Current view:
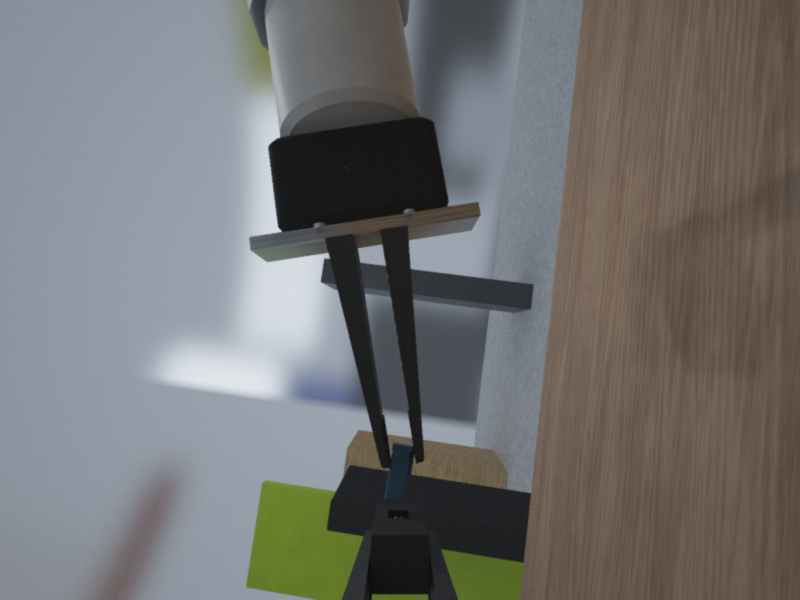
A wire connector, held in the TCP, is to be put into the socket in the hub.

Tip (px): x=394, y=498
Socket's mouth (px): x=398, y=514
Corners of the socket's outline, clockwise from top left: x=388, y=510, x=408, y=510, x=408, y=518, x=387, y=518
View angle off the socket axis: 74.0°
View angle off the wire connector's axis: 80.1°
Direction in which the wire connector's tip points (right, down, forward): [-0.17, 0.94, -0.28]
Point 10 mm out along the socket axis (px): x=398, y=483
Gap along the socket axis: 4.9 mm
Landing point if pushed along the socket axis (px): x=393, y=513

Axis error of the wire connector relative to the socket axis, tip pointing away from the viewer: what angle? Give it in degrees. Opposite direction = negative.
-4.2

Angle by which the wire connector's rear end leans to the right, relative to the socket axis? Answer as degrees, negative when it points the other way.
10.0

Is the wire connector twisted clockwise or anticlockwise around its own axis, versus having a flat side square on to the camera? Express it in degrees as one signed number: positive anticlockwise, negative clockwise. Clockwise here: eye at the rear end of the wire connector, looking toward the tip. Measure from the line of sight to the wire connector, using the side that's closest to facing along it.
-1.0

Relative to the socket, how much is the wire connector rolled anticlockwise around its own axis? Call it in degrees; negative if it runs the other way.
-2.3
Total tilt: 10.9°
